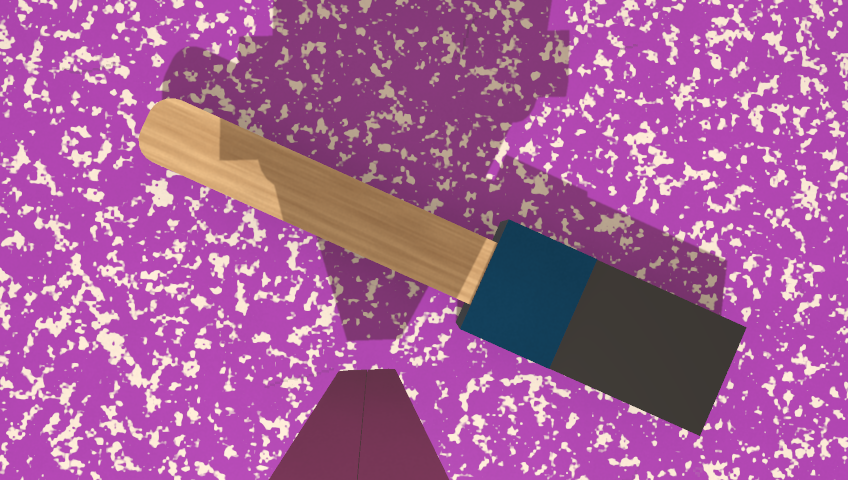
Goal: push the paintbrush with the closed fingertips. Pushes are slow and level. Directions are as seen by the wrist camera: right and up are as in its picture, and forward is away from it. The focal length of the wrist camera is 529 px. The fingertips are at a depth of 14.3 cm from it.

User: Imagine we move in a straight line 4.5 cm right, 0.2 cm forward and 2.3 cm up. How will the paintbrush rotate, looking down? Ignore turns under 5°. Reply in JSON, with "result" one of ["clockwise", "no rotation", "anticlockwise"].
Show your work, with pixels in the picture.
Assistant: The push goes from [368, 377] to [533, 291].
In the picture, it goes mostly right.
The center of mass is at [470, 268].
The push's line passes below the center of mass.
Pushing right, below the center of mass, turns it counterclockwise.
Answer: {"result": "anticlockwise"}
